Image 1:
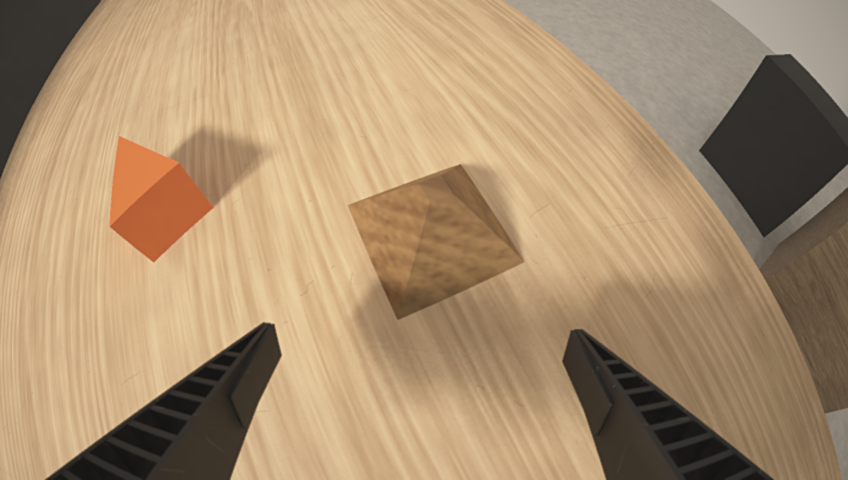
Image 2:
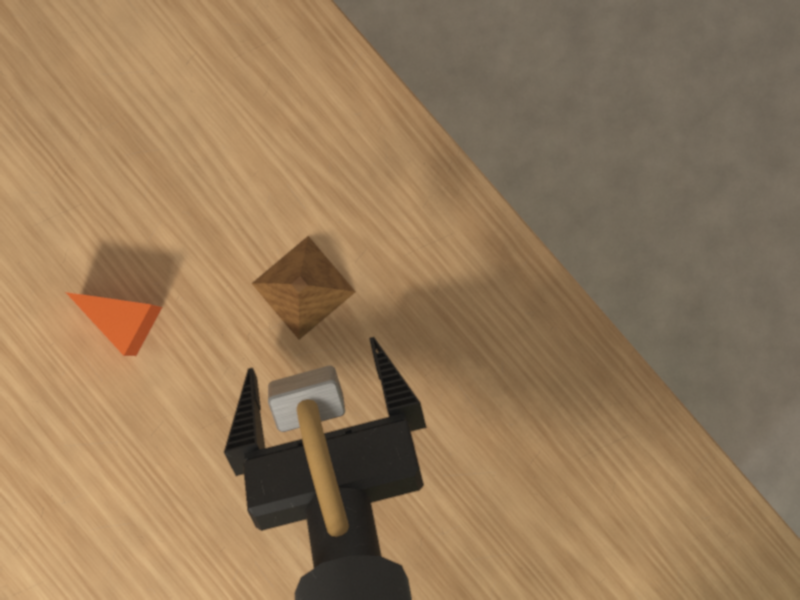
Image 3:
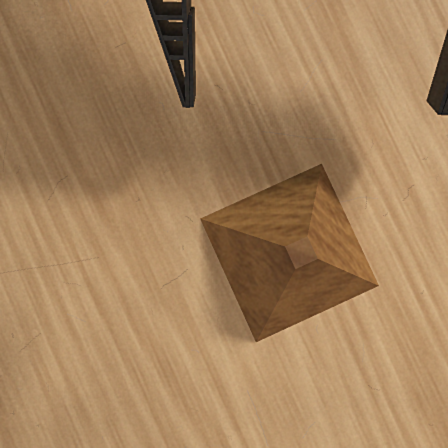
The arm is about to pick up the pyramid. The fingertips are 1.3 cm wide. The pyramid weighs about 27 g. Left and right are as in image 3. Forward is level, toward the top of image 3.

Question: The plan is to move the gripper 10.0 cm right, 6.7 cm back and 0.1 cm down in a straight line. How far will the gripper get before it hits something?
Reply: About 8.9 cm
